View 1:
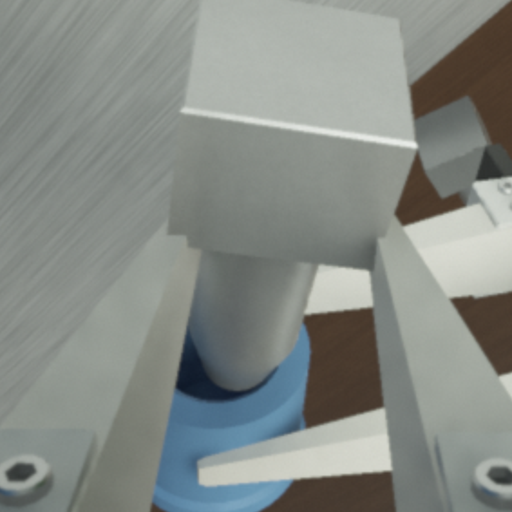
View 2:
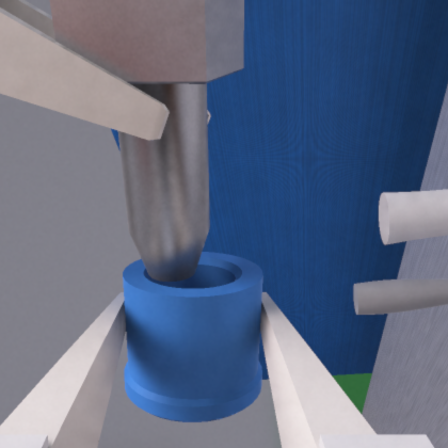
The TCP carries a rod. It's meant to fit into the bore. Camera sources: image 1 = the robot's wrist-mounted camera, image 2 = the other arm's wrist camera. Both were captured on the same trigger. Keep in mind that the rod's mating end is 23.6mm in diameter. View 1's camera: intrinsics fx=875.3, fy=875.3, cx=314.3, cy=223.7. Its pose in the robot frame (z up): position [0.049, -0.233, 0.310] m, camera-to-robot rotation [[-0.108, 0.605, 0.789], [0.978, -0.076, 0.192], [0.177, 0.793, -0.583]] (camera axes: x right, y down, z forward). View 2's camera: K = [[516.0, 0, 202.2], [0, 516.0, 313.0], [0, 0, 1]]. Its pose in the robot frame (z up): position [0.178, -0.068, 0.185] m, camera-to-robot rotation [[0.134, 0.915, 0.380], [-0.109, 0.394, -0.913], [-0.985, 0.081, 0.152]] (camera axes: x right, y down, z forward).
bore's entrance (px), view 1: (216, 347)
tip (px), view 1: (235, 363)
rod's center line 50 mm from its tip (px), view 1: (270, 205)
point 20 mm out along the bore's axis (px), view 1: (216, 289)
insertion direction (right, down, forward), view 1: [-0.08, 0.71, 0.70]
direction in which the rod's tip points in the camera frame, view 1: [-0.19, 0.70, 0.69]
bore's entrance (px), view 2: (192, 271)
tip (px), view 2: (172, 271)
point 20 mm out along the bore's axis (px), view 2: (192, 206)
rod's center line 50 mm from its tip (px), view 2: (160, 93)
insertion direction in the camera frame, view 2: [0.00, 0.92, 0.40]
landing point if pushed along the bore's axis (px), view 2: (172, 274)
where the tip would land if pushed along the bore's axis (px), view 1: (235, 366)
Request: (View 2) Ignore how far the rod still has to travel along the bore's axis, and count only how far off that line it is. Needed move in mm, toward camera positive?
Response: -3 mm
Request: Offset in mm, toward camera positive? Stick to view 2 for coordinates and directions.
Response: 3 mm
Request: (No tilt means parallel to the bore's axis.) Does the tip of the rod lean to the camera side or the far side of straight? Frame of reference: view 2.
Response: It leans to the far side, by 5.9°.
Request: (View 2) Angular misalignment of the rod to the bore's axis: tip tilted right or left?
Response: right
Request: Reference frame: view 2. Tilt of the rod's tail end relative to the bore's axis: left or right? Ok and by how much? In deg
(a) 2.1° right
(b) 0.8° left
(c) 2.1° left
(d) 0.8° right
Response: c
